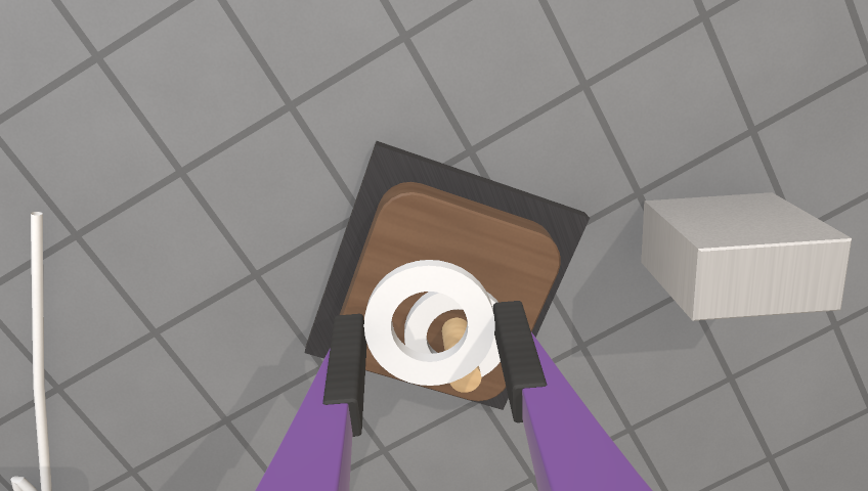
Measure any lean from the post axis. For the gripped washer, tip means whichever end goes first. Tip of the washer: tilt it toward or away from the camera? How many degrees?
Toward, 3°
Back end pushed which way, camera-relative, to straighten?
Away from the camera.
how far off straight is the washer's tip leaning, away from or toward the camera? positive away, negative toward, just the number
+3°
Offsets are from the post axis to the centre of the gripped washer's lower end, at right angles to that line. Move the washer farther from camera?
Yes
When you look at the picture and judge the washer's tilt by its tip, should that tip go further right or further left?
The tip should go further left.
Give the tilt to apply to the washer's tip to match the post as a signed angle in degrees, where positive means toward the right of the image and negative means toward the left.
-4°
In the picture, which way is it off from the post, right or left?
left
